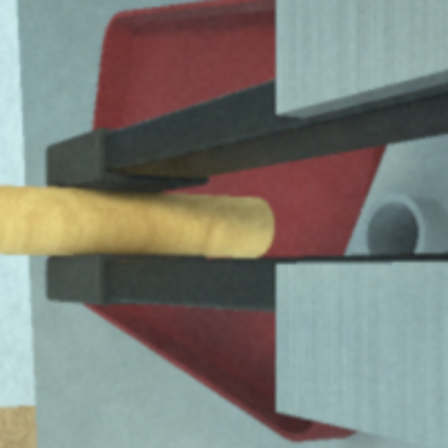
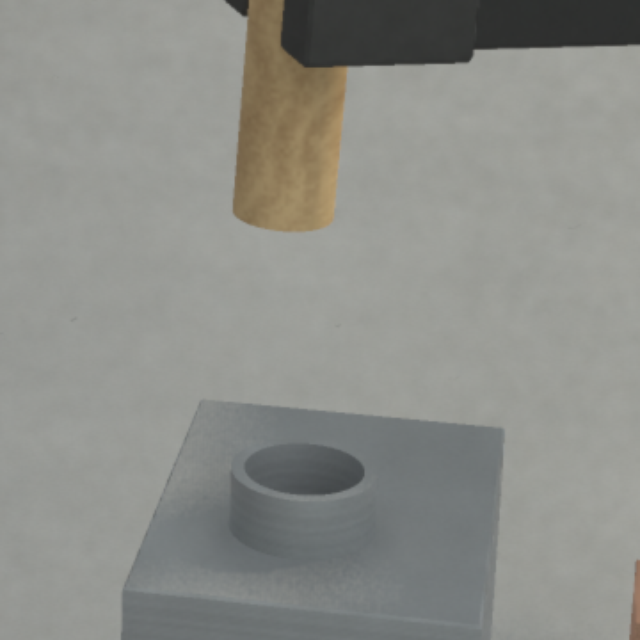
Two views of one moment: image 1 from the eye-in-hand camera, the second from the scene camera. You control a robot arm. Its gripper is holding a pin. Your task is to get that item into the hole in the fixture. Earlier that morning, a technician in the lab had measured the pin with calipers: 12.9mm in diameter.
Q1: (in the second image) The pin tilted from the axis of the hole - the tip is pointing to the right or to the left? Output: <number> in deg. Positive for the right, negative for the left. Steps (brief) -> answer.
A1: Tip at (283,213)
20 mm back along its center line: (296,63)
If it were straight, that would be at (289,62)
The difference has a component of 6.9 px to the right
At about 8.03 px/mm, that's 6.9 / 8.03 = 0.9 mm
Its tail end leans asin(0.9 / 20) = 3° that way, so its tip points to the left
Answer: -3
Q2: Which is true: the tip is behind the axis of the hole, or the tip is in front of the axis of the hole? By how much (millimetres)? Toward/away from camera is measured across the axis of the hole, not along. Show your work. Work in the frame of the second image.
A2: The second image: tip at (283,213), hole at (304,468)
The first image: tip at (254,227), hole at (391,235)
Let g be the gap along the axis, d the offset away from the second image's camera, and s the offset to the right in the second image
s ≈ -4.1 mm
In the second image it looks 31.8 mm out along the axis: 0.91 g + 0.42 d = 31.8
In the first image it looks 0.0 mm across the axis (down is positive): -0.96 d + 0.29 s = 0.0
Solving: g = 35.5 mm, d = -1.2 mm
Answer: 1.2 mm in front
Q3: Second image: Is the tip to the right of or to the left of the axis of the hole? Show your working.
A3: Tip at (283,213), hole at (304,468)
Gap along the axis ≈ 35.7 mm
Pushed straight in, it lands at (272,471)
Its miss has a component of 31.6 px to the left
Scale that way ≈ 7.64 px/mm
Offset = 31.6 / 7.64 = 4.1 mm
Answer: left
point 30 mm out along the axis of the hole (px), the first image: (288,229)
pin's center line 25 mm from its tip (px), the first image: (157,224)
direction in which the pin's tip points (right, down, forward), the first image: [0.89, 0.00, 0.45]
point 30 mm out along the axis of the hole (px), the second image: (313,254)
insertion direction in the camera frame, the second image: [-0.02, 0.96, 0.28]
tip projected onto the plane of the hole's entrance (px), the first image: (377,234)
